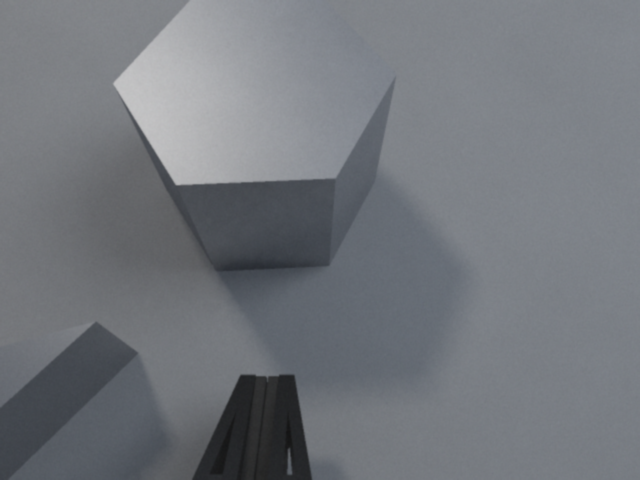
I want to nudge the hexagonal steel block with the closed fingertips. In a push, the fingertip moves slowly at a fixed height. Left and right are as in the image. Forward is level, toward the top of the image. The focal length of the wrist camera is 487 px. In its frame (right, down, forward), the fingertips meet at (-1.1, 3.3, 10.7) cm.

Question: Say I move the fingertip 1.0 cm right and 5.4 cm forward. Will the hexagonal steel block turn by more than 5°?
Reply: Yes

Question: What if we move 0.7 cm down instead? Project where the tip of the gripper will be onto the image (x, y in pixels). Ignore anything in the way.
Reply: (270, 392)

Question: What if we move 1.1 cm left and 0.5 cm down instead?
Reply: (223, 391)
